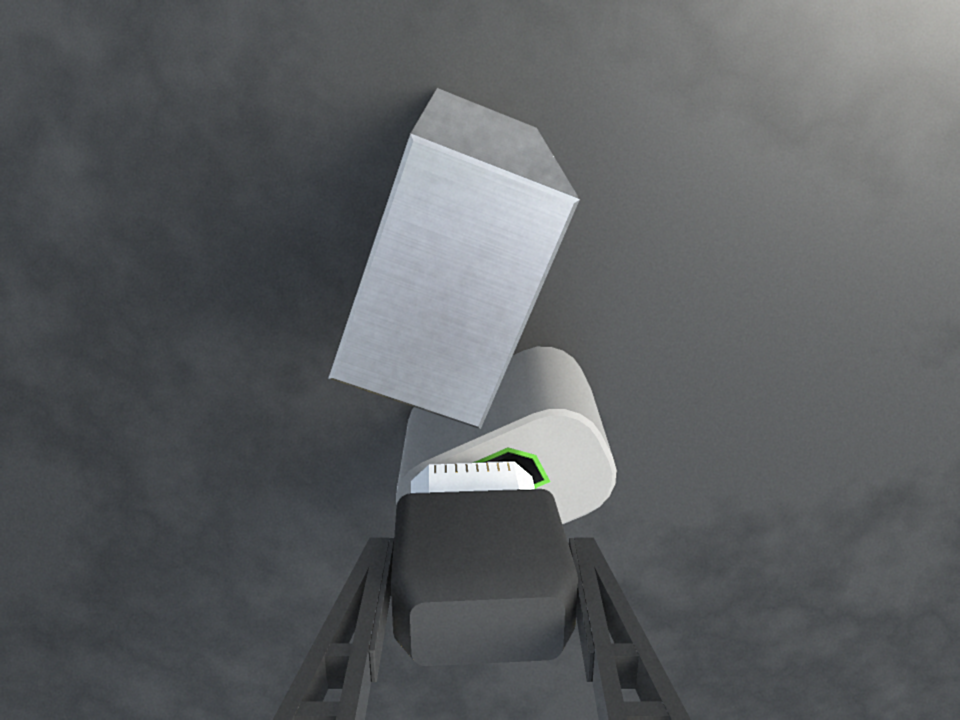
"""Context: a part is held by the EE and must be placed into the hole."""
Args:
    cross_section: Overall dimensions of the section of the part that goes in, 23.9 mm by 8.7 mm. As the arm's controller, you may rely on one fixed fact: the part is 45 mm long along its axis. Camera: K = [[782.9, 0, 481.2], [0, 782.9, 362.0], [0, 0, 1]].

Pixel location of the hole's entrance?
(480, 485)
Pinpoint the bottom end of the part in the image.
(471, 482)
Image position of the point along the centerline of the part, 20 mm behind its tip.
(477, 537)
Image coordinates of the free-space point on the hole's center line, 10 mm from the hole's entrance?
(481, 513)
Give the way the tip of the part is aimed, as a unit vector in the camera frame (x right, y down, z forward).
[-0.07, -0.34, 0.94]
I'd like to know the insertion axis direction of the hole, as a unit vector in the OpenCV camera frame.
[-0.01, -0.40, 0.92]
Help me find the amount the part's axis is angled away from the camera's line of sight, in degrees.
29 degrees
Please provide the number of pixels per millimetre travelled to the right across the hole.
4.9
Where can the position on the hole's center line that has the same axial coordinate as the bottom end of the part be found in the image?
(480, 496)
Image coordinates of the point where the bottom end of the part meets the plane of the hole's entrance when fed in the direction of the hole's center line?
(471, 471)
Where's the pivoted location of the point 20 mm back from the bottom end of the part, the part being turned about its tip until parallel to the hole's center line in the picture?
(471, 543)
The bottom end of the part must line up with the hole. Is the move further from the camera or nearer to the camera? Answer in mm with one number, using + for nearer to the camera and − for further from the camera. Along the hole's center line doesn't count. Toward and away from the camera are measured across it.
-3
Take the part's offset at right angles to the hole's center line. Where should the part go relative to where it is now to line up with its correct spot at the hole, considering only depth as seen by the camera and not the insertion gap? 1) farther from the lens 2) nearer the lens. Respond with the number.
1
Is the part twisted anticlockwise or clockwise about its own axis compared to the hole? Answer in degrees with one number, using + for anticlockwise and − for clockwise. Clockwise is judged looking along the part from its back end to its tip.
-26
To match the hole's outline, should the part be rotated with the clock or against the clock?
against
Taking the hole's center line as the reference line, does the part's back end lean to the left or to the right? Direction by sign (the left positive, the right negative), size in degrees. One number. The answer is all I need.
-3
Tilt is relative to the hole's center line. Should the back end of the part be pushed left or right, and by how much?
Left, 3°
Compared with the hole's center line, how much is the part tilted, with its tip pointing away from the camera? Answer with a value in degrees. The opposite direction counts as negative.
3
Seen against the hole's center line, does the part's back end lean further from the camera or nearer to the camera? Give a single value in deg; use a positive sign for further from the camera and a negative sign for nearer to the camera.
-3
